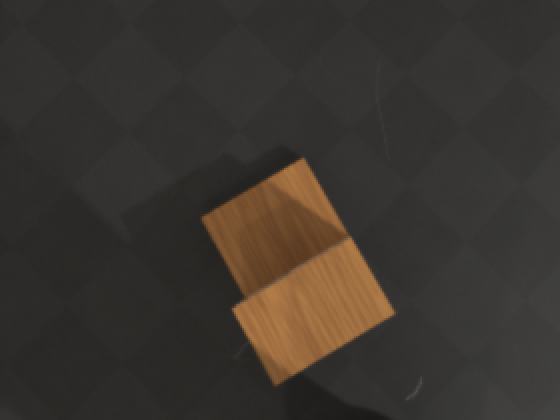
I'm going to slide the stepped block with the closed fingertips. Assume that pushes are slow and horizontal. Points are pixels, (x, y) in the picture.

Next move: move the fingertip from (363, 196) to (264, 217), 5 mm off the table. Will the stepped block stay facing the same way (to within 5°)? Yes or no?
No

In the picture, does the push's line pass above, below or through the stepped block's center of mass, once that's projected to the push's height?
Above it

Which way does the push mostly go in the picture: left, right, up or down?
left
